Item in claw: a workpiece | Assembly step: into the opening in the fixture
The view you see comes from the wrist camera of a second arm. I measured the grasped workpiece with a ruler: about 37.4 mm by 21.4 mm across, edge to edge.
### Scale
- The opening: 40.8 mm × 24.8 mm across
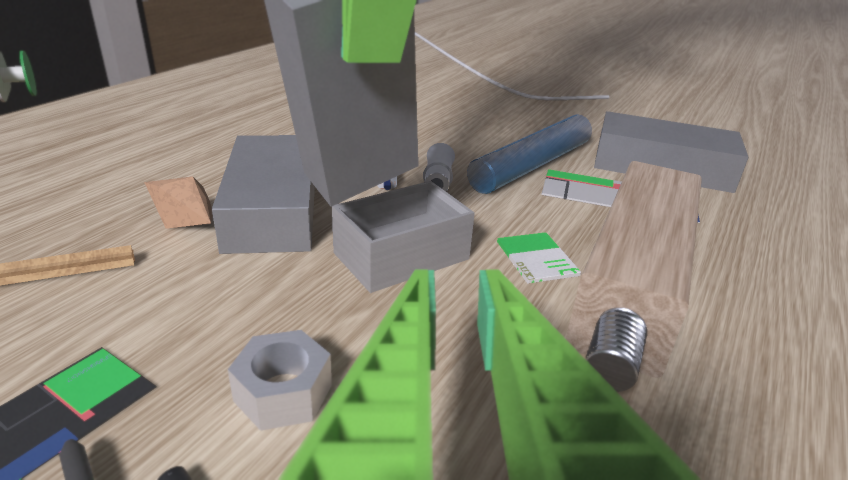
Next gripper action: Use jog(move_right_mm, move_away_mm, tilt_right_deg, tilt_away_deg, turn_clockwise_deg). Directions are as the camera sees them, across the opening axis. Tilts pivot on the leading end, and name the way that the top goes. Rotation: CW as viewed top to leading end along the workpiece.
jog(16.5, 3.1, 5, 17, 1)
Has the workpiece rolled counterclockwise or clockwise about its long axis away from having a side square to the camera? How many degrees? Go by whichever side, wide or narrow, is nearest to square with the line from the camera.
Counterclockwise, 24.9°
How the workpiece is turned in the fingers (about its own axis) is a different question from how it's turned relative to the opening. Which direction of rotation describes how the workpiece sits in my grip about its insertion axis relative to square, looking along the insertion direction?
Counterclockwise
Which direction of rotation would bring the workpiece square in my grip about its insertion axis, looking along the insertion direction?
Clockwise
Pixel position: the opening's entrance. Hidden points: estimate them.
(403, 209)
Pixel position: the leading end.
(361, 170)
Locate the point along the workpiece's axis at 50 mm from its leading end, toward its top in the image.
(346, 52)
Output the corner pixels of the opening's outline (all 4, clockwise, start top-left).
(343, 207), (428, 185), (462, 210), (374, 236)
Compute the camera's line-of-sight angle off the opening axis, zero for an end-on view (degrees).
60.5°
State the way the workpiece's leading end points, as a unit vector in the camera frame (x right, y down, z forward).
[0.01, 0.65, 0.76]
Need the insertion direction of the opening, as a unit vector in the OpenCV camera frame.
[-0.05, 0.84, 0.54]
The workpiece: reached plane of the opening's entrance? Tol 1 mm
No
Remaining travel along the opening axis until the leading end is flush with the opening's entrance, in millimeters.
18.2 mm
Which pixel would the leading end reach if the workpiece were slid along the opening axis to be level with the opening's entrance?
(361, 211)
